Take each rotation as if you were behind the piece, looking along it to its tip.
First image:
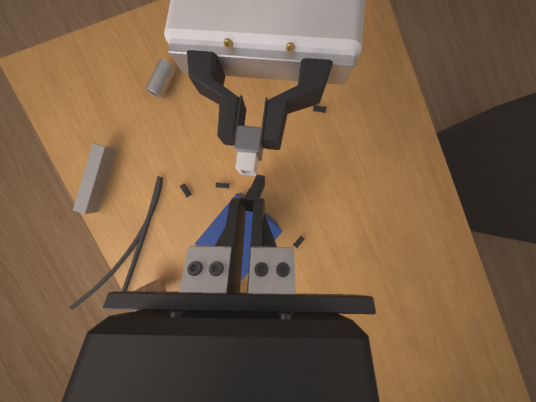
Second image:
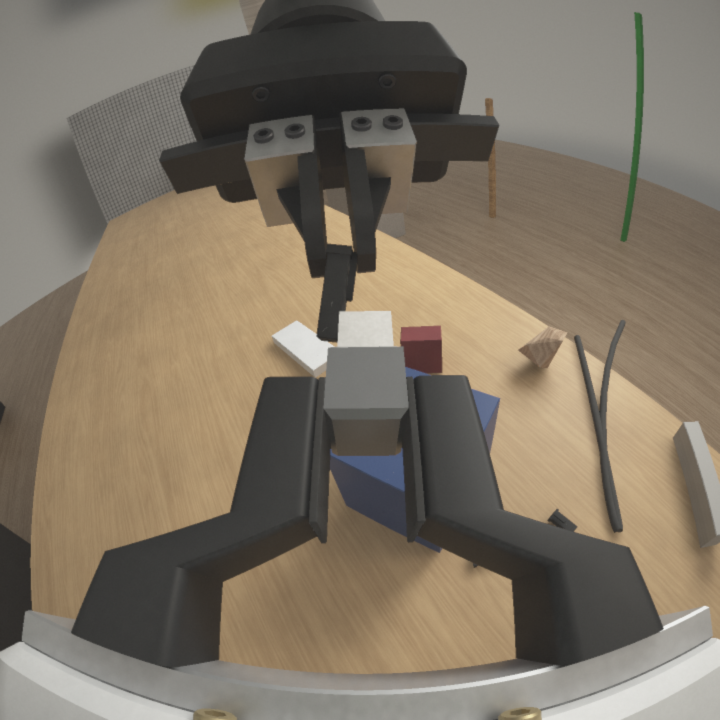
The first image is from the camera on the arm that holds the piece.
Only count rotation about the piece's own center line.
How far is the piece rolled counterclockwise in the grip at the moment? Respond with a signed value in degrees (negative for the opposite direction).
-2

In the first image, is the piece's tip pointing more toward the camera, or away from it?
Away
